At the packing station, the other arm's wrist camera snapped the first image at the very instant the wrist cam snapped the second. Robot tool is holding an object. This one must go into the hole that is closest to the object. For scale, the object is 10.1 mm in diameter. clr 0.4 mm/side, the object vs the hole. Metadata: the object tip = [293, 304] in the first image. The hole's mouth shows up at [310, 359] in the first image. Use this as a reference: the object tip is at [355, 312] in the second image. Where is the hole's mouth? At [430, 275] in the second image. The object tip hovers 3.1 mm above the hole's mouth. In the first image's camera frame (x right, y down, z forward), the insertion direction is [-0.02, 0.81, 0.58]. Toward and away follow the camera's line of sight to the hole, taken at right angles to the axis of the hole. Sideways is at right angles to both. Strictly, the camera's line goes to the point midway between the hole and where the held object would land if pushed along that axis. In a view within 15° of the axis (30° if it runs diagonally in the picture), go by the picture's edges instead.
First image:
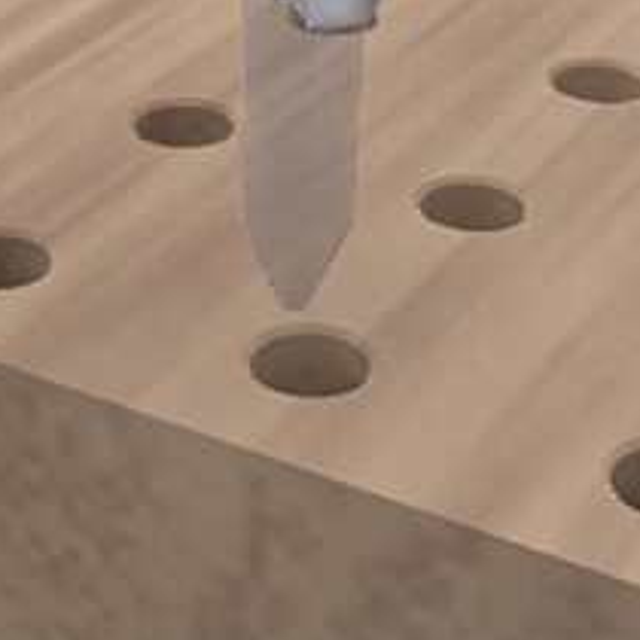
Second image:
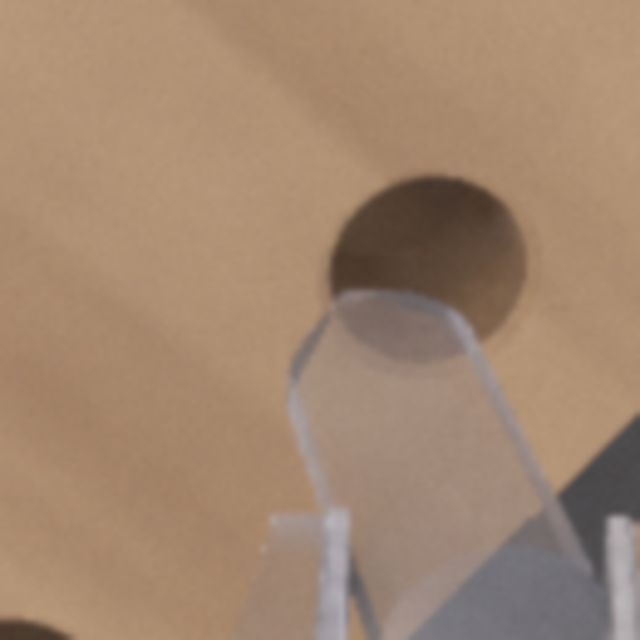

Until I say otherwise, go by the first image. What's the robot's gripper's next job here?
Move the object 2 mm right and 4 mm to the near side. Then slide it straight in.
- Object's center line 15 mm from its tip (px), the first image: [298, 154]
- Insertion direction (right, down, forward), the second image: [-0.18, -0.49, 0.85]
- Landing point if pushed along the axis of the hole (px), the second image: [346, 288]
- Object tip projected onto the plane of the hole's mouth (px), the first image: [292, 333]
